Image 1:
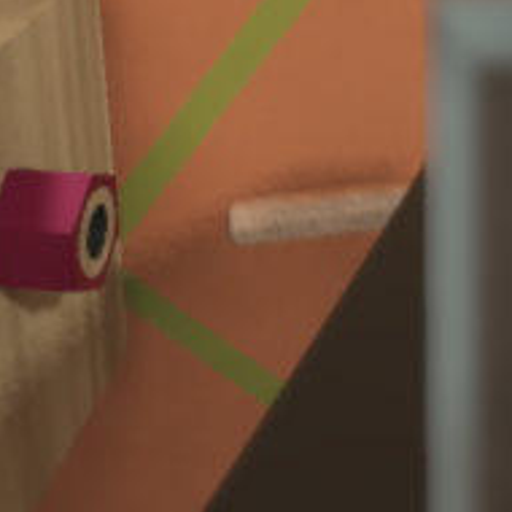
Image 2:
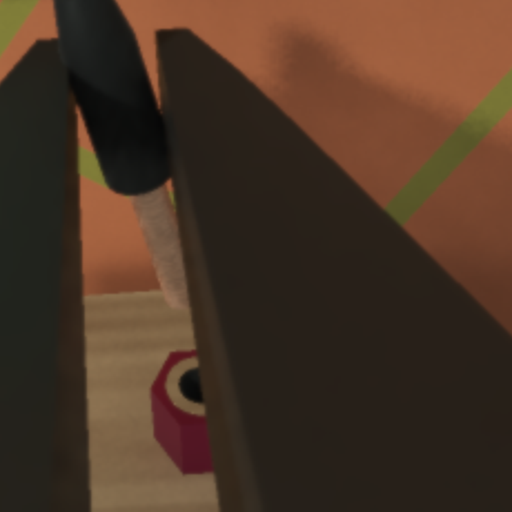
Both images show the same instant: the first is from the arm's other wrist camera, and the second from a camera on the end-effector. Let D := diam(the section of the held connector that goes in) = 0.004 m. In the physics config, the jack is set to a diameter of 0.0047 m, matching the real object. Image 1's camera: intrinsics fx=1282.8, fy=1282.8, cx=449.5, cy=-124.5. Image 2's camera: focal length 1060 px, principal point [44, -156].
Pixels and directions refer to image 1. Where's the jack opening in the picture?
[97, 231]
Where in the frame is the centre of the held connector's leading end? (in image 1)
[232, 224]
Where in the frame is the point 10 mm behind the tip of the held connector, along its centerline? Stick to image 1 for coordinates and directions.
[344, 210]
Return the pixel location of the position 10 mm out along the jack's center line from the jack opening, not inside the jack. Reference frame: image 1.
[210, 239]
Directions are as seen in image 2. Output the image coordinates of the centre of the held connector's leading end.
[184, 298]
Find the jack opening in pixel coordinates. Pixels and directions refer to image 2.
[200, 385]
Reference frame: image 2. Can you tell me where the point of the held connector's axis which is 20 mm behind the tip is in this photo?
[134, 153]
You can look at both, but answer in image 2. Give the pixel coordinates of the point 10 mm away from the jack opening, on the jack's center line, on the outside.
[195, 317]
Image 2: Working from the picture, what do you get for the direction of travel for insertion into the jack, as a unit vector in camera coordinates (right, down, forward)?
[0.10, 0.92, 0.37]
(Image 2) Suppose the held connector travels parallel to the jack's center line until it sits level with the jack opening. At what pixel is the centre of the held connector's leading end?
[190, 377]
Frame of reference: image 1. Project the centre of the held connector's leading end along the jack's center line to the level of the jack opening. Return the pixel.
[101, 215]
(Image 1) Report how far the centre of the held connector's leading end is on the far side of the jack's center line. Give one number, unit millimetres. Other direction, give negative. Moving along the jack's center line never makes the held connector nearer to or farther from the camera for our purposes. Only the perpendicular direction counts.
0
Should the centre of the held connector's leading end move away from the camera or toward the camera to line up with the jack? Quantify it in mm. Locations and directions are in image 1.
0 mm
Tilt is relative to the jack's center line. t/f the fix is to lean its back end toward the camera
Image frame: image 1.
false
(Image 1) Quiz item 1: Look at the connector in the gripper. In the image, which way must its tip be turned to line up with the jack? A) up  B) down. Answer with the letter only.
A
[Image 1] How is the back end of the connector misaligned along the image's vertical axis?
Tilted up
